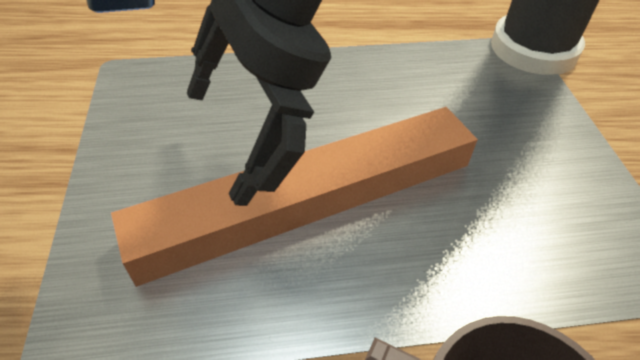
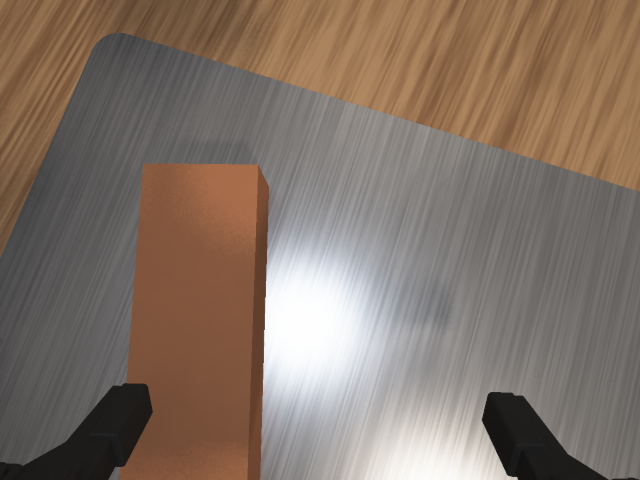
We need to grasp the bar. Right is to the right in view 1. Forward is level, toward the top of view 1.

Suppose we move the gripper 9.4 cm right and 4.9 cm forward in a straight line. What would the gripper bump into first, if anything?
Nothing
